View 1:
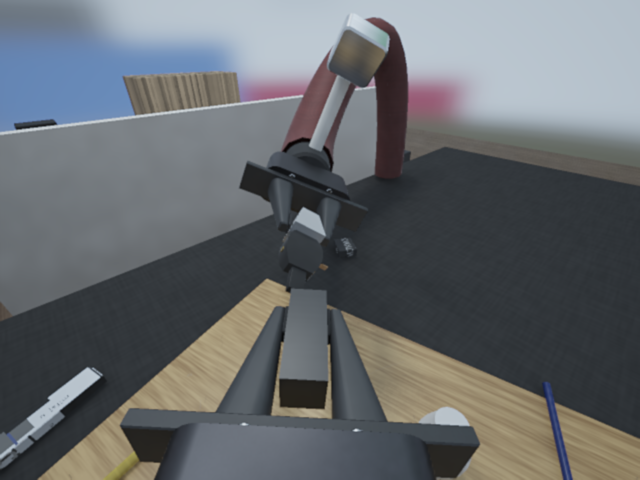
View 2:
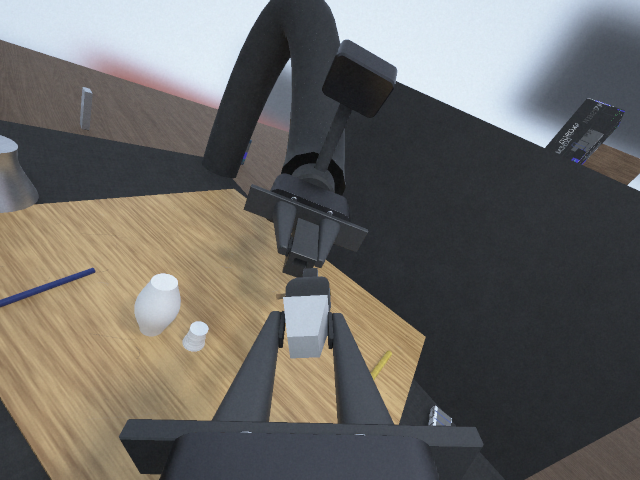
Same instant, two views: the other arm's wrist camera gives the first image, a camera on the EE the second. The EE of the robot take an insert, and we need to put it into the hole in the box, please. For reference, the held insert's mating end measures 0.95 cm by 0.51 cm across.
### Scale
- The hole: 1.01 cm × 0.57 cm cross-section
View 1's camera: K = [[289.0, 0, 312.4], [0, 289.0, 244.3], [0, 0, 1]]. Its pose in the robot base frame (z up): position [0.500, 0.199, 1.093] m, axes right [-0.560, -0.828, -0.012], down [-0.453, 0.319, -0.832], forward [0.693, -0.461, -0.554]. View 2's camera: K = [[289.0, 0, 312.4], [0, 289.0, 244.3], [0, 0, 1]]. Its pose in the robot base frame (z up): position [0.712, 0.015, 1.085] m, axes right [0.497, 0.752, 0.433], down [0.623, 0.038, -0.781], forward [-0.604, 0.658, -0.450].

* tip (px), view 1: (294, 292)
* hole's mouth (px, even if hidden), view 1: (308, 298)
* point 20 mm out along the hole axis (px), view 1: (310, 275)
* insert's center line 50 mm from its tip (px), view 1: (303, 236)
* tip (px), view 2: (310, 271)
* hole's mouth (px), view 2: (300, 263)
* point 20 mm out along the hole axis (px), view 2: (297, 281)
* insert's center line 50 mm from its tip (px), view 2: (306, 316)
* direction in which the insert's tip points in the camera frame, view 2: [0.04, -0.37, 0.93]
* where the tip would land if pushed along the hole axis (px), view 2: (311, 267)
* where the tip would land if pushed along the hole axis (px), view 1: (293, 298)
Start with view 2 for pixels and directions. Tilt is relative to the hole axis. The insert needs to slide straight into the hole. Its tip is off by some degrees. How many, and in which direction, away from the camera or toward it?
9.0 degrees, away from the camera.
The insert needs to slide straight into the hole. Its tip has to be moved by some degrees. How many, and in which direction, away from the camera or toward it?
9.0 degrees, toward the camera.
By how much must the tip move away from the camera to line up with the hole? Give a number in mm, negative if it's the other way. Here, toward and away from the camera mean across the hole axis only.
-2
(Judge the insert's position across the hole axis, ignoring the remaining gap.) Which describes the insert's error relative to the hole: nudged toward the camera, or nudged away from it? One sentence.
It's nudged away from the camera.
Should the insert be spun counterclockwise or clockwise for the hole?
Clockwise
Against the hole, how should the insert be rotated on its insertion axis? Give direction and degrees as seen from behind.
Clockwise 27.2°
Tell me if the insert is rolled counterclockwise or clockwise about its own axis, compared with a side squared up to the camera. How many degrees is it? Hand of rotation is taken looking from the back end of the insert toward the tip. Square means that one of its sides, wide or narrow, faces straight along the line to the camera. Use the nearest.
counterclockwise, 9.7°
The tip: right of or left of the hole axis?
right
